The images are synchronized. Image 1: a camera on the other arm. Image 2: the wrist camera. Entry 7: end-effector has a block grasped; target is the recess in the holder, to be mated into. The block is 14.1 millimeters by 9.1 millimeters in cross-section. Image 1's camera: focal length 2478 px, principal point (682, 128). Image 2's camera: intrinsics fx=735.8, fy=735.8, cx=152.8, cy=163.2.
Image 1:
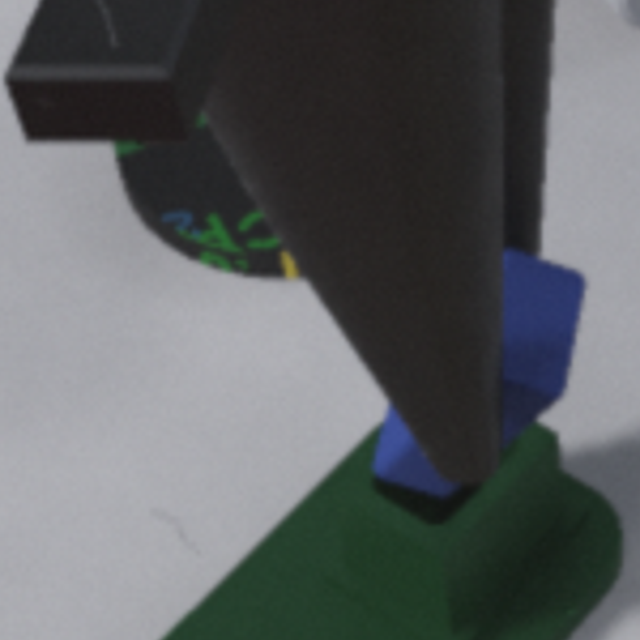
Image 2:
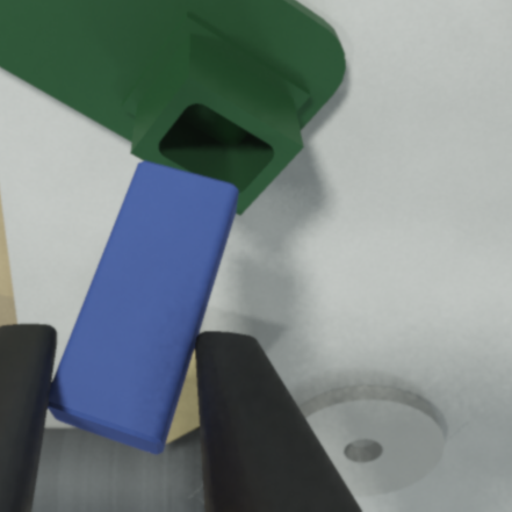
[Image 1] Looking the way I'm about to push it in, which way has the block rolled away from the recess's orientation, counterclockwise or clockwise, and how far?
Counterclockwise, 30°.
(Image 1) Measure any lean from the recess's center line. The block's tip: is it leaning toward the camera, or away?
away
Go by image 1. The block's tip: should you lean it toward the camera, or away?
toward
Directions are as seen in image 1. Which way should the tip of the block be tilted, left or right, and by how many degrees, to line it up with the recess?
Right, 21 degrees
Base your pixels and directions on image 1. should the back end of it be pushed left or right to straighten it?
left
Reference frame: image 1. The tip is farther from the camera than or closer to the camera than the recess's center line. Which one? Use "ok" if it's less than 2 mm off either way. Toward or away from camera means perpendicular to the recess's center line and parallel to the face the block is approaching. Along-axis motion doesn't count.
Closer
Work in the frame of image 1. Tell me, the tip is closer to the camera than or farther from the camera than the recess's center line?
Closer
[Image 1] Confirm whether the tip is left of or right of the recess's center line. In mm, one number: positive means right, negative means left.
-2
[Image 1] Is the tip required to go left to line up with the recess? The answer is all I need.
No
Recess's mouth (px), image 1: (446, 461)
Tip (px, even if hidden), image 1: (423, 428)
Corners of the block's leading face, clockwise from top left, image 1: (401, 361), (470, 384), (446, 495), (375, 473)
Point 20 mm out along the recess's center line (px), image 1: (432, 347)
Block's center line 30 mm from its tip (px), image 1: (521, 335)
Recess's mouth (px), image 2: (216, 150)
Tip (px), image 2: (188, 186)
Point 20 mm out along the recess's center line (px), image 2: (219, 234)
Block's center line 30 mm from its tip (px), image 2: (114, 400)
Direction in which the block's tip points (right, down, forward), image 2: [0.31, -0.82, 0.47]
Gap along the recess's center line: 11 mm
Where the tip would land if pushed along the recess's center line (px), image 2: (189, 143)
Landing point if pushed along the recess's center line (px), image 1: (432, 490)
